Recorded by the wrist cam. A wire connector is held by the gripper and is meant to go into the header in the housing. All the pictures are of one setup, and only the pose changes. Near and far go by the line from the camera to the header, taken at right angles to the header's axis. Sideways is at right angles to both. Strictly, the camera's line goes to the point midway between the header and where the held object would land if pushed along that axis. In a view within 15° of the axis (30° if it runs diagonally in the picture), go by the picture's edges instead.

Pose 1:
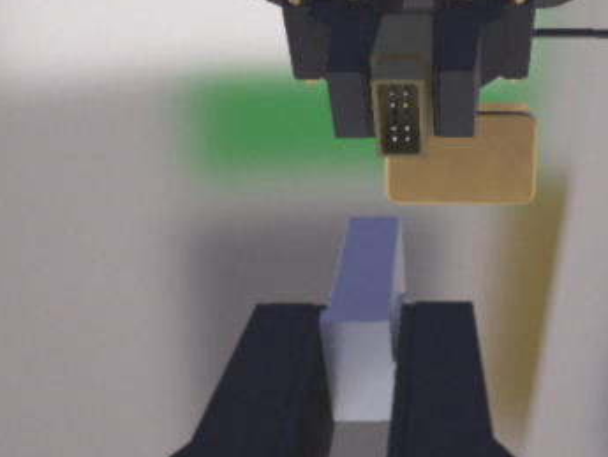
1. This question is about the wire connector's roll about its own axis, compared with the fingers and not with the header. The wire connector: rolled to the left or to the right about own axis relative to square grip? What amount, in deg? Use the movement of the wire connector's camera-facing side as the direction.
0°
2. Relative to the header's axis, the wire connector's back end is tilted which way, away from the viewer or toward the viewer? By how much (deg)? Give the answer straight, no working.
0°
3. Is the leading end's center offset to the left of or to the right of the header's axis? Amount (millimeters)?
0 mm
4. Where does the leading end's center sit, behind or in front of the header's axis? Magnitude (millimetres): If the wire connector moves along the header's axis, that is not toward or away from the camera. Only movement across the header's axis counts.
0 mm
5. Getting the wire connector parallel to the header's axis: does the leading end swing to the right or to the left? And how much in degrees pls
0°
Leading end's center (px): [377, 258]

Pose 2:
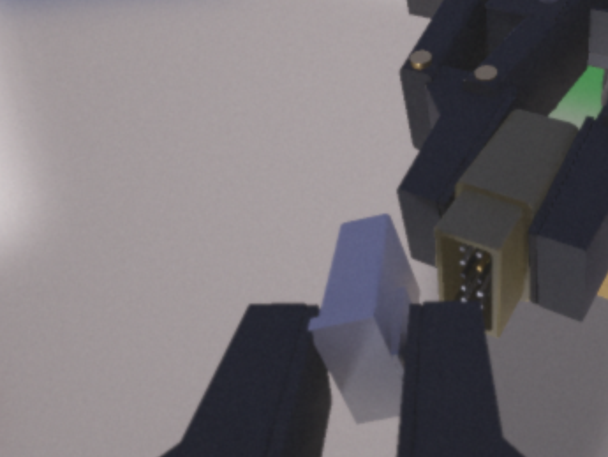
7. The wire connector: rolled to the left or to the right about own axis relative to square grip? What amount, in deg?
Left, 15°
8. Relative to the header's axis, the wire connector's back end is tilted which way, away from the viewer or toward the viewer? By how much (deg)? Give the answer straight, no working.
Toward, 17°
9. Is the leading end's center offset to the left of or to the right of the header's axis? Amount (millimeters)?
Left, 14 mm
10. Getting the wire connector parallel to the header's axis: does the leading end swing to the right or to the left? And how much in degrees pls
Right, 22°
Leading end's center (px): [381, 258]

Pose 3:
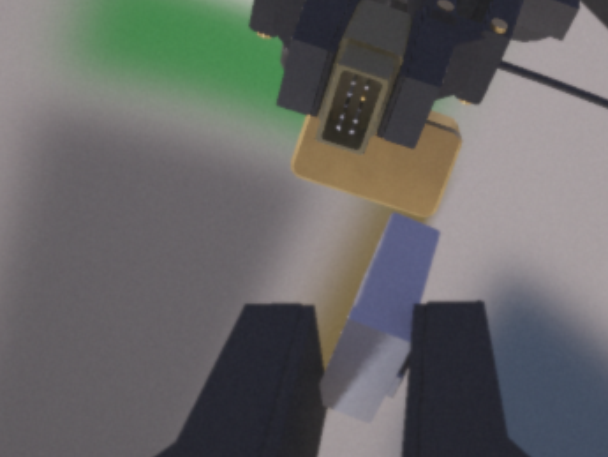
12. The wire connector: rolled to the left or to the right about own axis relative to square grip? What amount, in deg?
Right, 21°
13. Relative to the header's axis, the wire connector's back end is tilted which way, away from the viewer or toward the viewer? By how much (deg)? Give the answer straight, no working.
Away, 3°
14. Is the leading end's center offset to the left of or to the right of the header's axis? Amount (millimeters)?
Right, 16 mm
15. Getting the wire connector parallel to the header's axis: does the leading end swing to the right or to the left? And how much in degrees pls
Left, 7°
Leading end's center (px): [400, 257]

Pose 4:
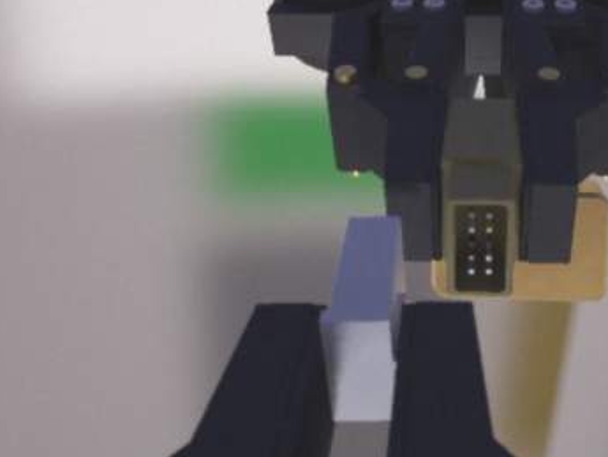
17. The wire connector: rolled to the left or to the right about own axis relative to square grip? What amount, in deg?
0°
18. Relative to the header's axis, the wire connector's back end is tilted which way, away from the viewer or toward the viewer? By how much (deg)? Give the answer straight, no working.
Away, 2°
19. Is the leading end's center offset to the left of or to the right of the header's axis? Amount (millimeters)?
Left, 17 mm
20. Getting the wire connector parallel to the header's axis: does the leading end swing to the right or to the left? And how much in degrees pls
Right, 2°
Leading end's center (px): [377, 258]

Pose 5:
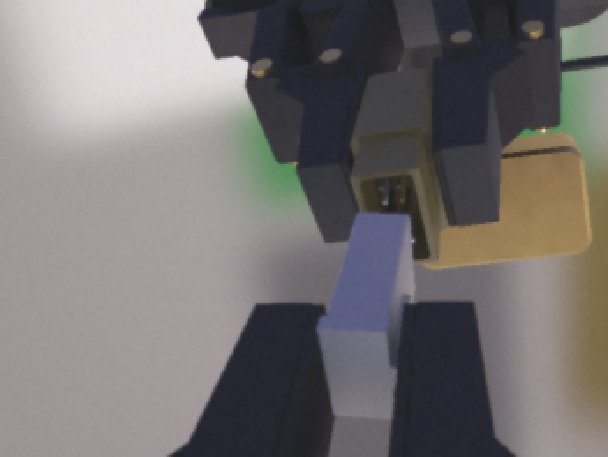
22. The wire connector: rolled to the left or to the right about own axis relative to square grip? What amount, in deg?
0°
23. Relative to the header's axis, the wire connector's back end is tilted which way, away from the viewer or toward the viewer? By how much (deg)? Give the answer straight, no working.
Away, 6°
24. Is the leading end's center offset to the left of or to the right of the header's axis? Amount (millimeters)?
Left, 1 mm
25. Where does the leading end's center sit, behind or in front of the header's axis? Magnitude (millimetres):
Behind, 2 mm
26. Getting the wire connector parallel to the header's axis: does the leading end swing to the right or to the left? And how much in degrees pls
Left, 4°
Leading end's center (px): [387, 252]

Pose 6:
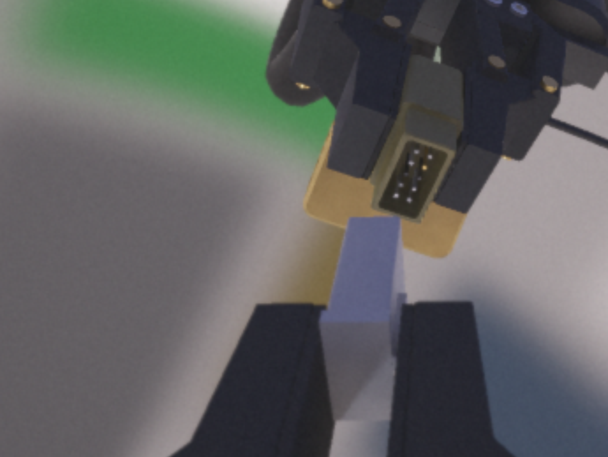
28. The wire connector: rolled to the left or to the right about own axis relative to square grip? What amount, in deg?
0°
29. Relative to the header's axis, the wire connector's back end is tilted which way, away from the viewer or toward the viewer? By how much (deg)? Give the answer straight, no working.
0°
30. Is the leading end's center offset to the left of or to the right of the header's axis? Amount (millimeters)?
Left, 4 mm
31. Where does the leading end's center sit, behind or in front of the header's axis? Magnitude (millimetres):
In front, 5 mm
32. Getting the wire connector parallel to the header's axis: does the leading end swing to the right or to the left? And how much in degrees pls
0°
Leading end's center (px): [377, 258]
